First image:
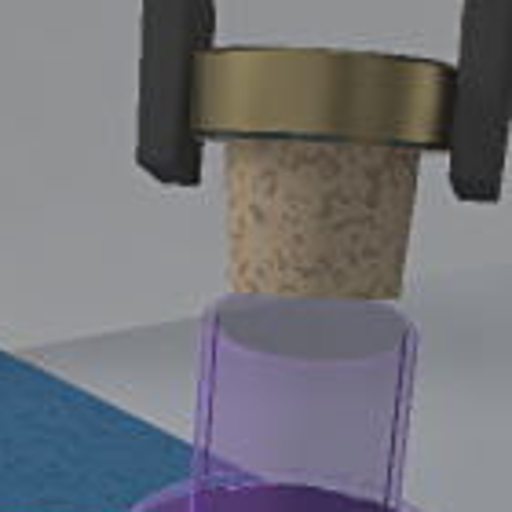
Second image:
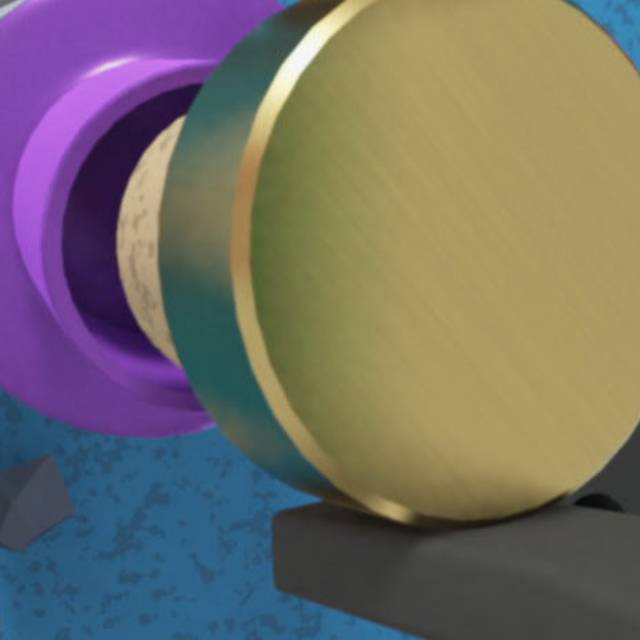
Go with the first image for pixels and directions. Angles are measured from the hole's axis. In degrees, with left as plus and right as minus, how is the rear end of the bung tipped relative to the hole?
+2°
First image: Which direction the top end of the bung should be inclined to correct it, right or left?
It should be inclined to the right.
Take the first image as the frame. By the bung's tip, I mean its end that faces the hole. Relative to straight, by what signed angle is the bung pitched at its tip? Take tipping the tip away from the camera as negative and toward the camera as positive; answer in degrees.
+18°
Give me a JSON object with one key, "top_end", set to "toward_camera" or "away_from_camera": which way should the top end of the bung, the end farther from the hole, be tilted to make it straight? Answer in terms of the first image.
{"top_end": "toward_camera"}
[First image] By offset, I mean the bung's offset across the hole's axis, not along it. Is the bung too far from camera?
Yes
